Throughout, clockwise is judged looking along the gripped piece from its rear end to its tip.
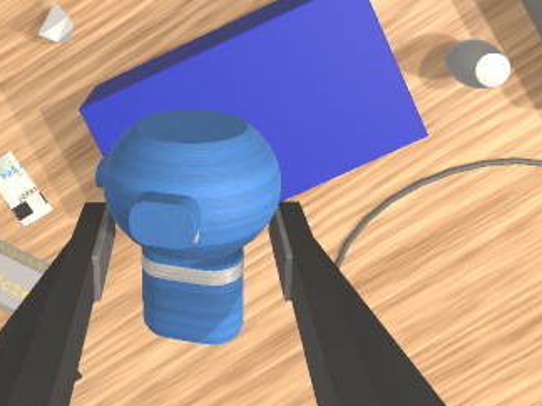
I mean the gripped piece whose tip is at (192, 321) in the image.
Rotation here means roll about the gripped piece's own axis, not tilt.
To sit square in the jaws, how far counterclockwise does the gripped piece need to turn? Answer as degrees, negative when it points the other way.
15

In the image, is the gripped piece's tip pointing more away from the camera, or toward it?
Away

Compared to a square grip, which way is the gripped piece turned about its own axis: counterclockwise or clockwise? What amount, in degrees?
15° clockwise
